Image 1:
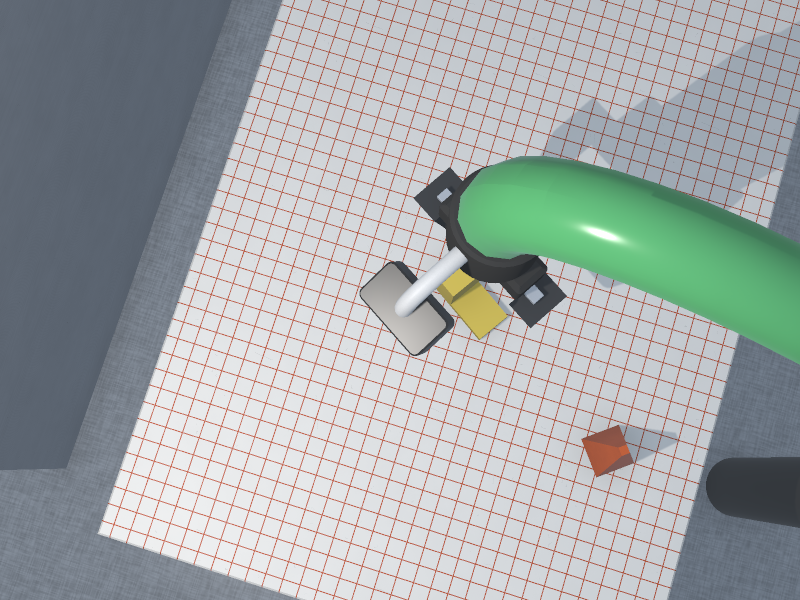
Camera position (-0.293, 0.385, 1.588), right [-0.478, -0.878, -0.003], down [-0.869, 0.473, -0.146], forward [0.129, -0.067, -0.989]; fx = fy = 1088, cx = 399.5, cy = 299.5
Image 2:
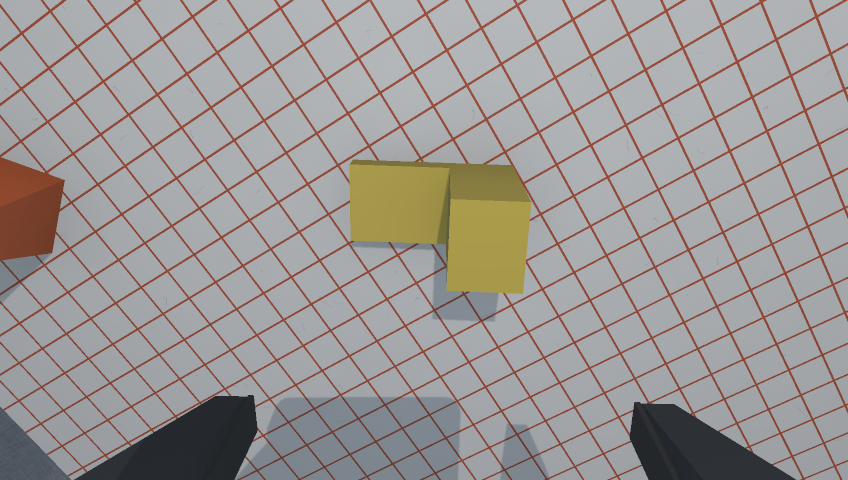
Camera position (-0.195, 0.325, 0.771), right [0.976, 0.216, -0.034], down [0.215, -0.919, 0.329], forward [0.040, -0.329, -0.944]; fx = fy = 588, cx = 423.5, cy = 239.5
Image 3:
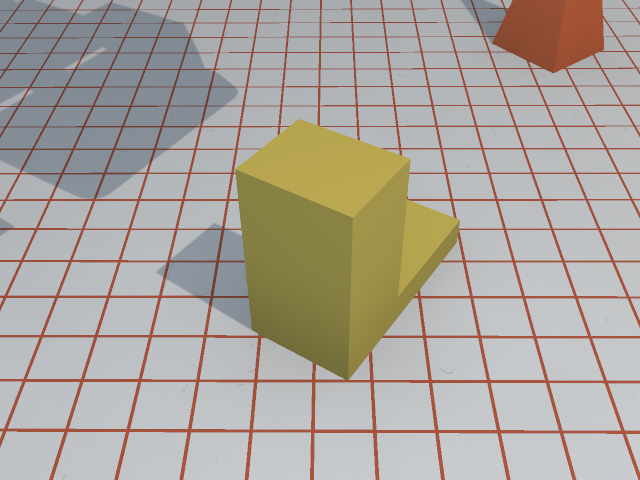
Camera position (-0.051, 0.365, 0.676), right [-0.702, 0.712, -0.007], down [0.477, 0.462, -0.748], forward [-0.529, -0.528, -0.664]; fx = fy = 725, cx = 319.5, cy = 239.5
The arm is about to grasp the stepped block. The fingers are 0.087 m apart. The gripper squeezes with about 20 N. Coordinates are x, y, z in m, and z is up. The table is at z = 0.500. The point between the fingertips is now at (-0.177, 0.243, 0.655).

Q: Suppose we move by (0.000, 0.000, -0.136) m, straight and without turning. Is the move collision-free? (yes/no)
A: yes
